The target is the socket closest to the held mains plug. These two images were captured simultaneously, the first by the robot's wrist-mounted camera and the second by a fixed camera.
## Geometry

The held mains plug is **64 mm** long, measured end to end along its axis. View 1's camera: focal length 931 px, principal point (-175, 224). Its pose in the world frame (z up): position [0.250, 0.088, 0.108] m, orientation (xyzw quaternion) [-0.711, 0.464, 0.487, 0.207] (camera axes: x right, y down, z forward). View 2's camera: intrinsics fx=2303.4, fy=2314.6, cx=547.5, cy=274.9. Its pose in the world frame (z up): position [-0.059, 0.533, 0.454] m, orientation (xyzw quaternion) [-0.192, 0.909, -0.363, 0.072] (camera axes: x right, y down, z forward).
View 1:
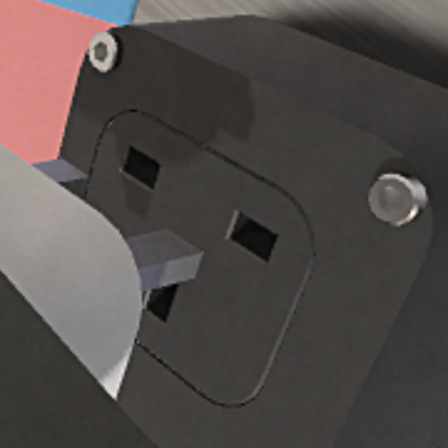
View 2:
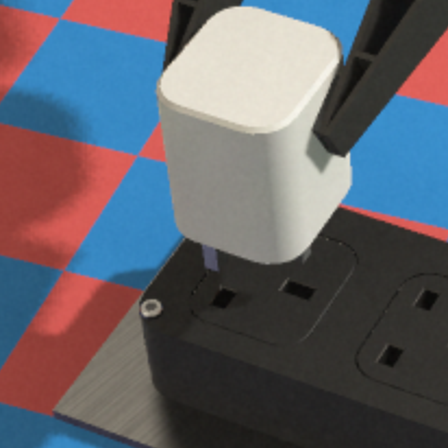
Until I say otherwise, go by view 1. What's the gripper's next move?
It's lined up and straight, so slide it straight in.
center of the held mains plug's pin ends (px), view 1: (109, 269)
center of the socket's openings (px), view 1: (174, 254)
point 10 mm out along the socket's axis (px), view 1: (125, 266)
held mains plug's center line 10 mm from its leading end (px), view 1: (56, 282)
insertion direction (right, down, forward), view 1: [0.88, -0.16, 0.44]
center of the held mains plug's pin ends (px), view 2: (269, 246)
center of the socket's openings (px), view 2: (273, 280)
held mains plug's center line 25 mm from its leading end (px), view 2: (262, 178)
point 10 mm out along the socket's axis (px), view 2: (270, 255)
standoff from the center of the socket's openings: 13.3 mm
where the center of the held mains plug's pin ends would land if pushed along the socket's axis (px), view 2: (273, 280)
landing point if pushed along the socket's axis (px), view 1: (174, 253)
